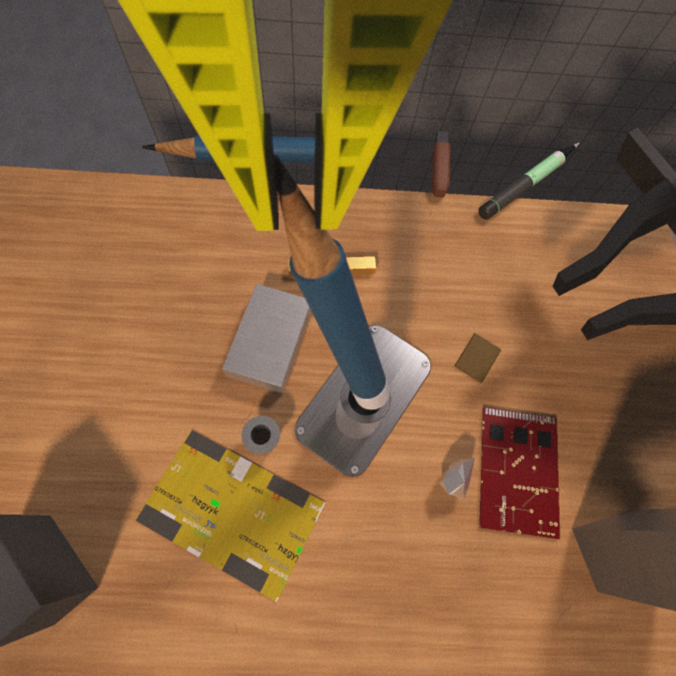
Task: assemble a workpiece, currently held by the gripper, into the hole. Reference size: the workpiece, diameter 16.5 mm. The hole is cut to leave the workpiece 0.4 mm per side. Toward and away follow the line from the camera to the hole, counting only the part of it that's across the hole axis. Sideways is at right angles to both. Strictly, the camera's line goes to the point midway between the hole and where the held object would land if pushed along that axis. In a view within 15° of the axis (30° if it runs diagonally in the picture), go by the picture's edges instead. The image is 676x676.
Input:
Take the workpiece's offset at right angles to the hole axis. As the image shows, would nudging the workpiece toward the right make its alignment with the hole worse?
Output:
Yes

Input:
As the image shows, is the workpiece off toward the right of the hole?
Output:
Yes

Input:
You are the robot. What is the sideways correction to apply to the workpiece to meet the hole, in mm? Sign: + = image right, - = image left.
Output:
-2.0 mm

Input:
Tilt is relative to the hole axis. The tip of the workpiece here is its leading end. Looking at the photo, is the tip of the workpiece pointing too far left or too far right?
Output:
It's pointing too far right.
